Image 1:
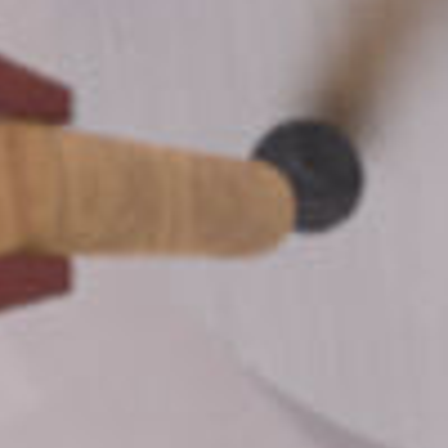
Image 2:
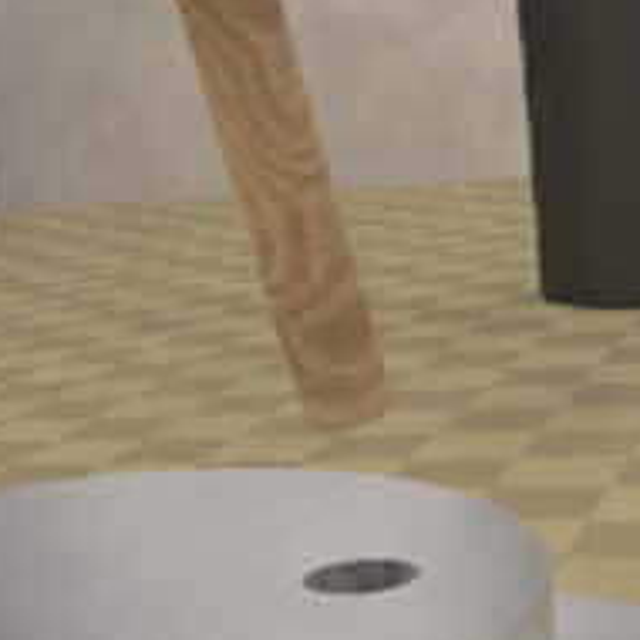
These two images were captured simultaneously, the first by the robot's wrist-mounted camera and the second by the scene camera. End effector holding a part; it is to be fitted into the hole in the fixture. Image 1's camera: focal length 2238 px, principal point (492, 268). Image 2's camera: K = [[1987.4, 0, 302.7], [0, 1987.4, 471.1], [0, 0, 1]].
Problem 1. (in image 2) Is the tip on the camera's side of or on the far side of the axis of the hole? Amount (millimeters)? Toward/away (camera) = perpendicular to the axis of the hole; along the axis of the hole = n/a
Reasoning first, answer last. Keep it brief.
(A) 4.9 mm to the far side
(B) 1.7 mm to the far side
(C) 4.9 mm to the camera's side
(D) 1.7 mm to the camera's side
Image 2: tip at (349, 410), hole at (361, 576)
Image 1: tip at (246, 209), hole at (306, 176)
Let g be the gap along the axis, d the offset away from image 2's camera, and s the offset to the right in image 2
s ≈ 0.4 mm
In image 2 it looks 17.8 mm out along the axis: 0.96 g + 0.29 d = 17.8
In image 1 it looks -1.7 mm across the axis (down is positive): 1.0 d + 0.04 s = -1.7
Solving: g = 19.1 mm, d = -1.7 mm
Answer: D

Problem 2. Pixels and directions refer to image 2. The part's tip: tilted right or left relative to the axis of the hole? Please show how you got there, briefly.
Tip at (349, 410)
30 mm back along its center line: (272, 149)
If it were straight, that would be at (323, 129)
The difference has a component of 51.7 px left
At about 9.74 px/mm, that's 51.7 / 9.74 = 5.3 mm
Its back end leans asin(5.3 / 30) = 10° that way, so its tip points right
Answer: Right

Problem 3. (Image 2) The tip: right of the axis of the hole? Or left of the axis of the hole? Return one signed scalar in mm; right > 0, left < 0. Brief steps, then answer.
Tip at (349, 410), hole at (361, 576)
Gap along the axis ≈ 19.1 mm
Pushed straight in, it lands at (364, 580)
Its miss has a component of 3.2 px right
Scale that way ≈ 9.07 px/mm
Offset = 3.2 / 9.07 = 0.4 mm
Answer: 0.4

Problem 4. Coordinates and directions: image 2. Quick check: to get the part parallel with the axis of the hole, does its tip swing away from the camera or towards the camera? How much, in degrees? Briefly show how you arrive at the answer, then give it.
If it were straight, the part would be seen about 78° from end-on
It's seen about 67° from end-on
Its back end leans 78 - 67 = 11° towards the camera, so its tip points away from the camera
Answer: 11° towards
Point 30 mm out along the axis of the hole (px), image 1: (232, 246)
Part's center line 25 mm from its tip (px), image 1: (168, 202)
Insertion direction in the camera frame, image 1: [0.16, -0.26, 0.95]
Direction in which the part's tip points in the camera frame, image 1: [0.17, 0.00, 0.98]
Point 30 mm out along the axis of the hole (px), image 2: (336, 309)
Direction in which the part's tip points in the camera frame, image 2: [0.27, 0.87, 0.41]
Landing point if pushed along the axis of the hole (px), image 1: (292, 167)
